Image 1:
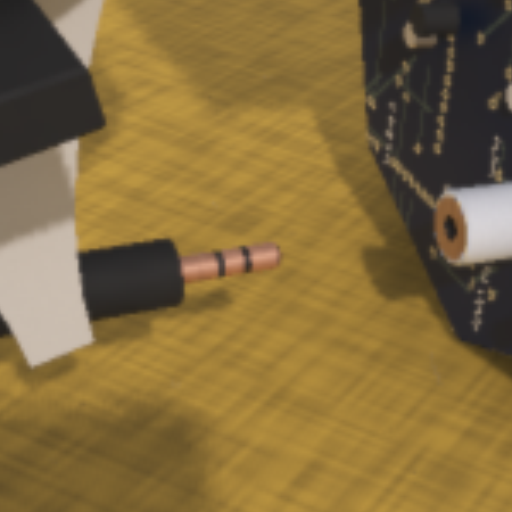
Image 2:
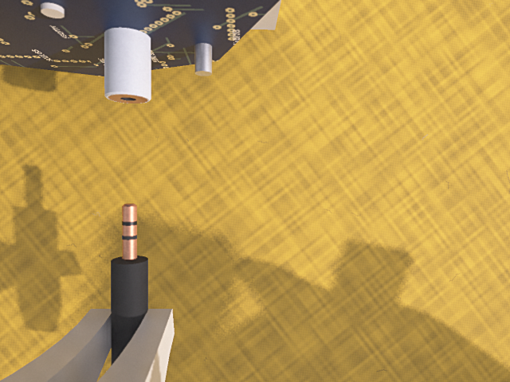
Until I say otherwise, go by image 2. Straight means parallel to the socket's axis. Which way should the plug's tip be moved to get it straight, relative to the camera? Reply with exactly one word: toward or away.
away
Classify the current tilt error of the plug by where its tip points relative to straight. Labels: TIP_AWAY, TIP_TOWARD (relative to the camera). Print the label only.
TIP_TOWARD
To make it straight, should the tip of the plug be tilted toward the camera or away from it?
The tip should be tilted 3° away from the camera.
